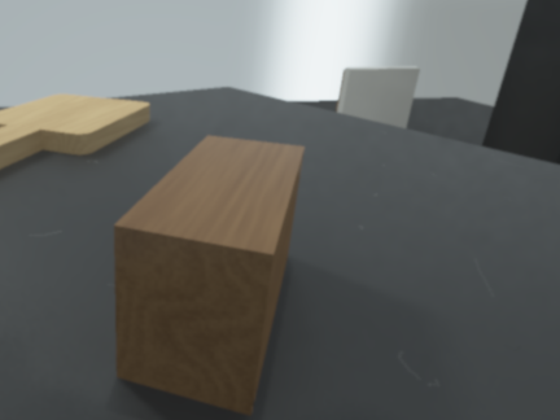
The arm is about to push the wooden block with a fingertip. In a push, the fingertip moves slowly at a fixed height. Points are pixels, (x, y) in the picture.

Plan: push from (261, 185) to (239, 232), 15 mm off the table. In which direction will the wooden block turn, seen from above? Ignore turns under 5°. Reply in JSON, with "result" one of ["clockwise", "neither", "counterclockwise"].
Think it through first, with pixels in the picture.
In the picture, it goes mostly down.
The center of mass is at (224, 244). Projected to the push's height, it's at (222, 265).
The push's line passes through the center of mass.
Pushing down, through the center of mass, slides it with almost no turn.
Answer: {"result": "neither"}
